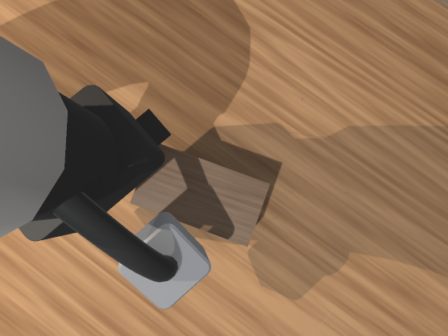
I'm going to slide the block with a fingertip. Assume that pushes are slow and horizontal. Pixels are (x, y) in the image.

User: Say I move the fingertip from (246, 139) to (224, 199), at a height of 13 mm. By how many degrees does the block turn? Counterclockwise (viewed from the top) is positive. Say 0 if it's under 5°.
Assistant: -39
